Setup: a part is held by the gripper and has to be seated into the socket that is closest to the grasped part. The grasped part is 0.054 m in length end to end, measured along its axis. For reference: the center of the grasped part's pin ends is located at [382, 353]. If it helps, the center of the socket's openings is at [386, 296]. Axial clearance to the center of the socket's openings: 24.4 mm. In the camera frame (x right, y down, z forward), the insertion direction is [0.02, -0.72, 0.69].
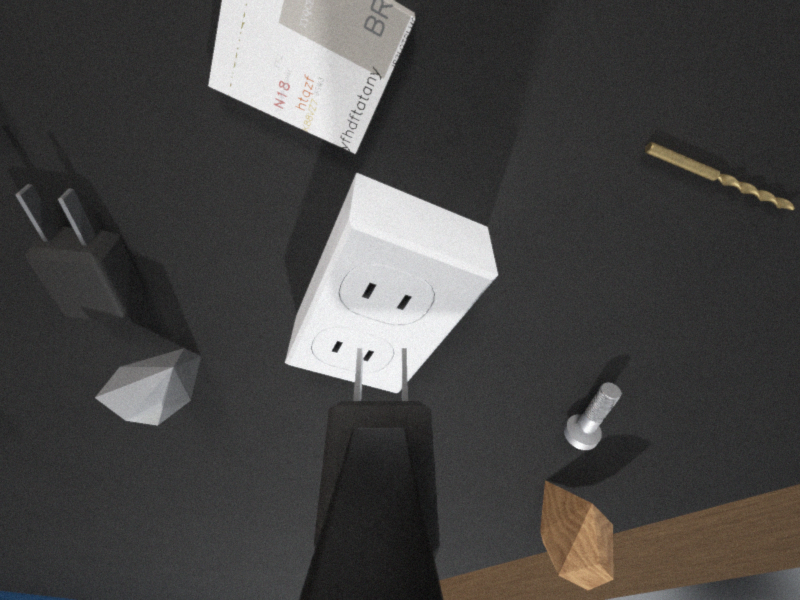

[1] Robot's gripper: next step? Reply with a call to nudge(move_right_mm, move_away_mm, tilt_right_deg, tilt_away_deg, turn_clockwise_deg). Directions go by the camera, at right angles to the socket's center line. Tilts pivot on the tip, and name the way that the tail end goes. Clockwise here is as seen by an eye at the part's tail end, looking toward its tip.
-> nudge(0.6, 0.9, -1, -2, 24)

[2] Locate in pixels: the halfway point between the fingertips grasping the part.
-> [380, 455]

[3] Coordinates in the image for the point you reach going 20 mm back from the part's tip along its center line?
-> [380, 416]

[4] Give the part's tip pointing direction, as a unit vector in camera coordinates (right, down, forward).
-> [0.00, -0.75, 0.66]

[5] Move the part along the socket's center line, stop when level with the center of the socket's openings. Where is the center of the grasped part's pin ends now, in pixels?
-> [385, 294]

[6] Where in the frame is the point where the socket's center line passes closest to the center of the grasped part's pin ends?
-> [384, 355]
